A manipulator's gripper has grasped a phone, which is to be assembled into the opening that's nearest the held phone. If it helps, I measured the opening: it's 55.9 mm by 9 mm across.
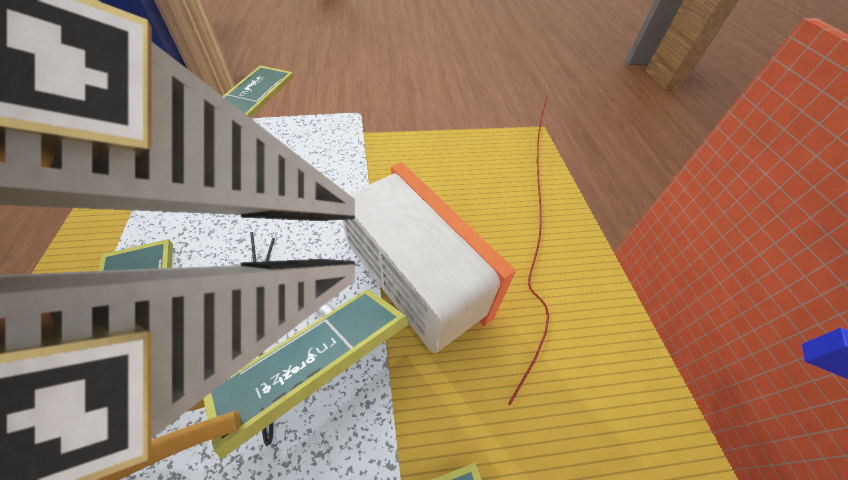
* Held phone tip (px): (387, 304)
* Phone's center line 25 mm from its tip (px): (358, 323)
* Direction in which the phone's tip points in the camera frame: [0.76, -0.46, 0.45]
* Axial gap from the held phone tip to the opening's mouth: 13.4 mm
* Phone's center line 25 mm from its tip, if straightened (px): (358, 323)

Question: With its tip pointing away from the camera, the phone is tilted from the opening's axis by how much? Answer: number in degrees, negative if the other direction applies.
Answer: 3

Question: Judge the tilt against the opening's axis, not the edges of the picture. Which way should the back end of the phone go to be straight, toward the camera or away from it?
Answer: Away from the camera, by 3°.

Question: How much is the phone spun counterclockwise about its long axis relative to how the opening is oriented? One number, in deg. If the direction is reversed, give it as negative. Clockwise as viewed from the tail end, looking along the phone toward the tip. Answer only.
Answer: 30

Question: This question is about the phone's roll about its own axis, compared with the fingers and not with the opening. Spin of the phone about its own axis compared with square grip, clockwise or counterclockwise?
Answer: Clockwise

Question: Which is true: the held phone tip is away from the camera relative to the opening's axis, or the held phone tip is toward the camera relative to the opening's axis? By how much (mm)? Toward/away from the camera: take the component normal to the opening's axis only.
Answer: Unclear from this view: probably between 6.0 mm toward and 7.0 mm away. A closer look or another angle would help.
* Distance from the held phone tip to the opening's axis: 4.0 mm
